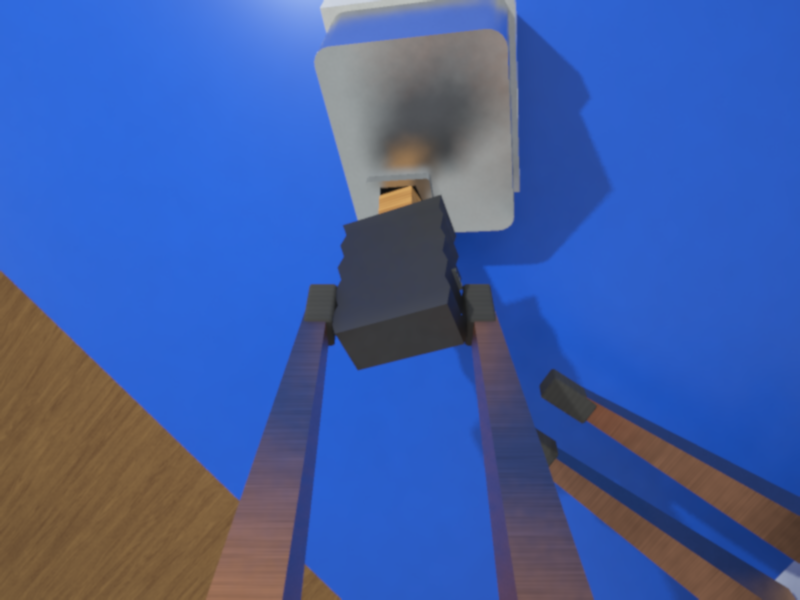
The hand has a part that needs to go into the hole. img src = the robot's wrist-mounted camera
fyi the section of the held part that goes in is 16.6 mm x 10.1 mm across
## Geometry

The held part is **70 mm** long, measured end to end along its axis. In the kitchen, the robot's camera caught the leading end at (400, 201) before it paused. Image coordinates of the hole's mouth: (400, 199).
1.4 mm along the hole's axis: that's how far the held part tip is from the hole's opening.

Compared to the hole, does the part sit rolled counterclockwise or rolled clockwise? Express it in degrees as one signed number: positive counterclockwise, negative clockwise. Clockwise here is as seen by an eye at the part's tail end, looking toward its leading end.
11
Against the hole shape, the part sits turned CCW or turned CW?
CCW
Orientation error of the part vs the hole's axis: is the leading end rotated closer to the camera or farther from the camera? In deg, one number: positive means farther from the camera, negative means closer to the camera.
7
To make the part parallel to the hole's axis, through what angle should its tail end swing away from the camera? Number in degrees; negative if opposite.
7
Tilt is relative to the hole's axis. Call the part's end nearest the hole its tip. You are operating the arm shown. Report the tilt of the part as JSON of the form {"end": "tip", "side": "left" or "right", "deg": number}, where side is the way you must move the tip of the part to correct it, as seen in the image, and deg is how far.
{"end": "tip", "side": "right", "deg": 6}
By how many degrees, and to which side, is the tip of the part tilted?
6° to the left
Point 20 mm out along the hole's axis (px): (392, 235)
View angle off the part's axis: 32 degrees
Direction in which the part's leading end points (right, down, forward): [0.00, -0.67, 0.75]
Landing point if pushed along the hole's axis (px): (400, 199)
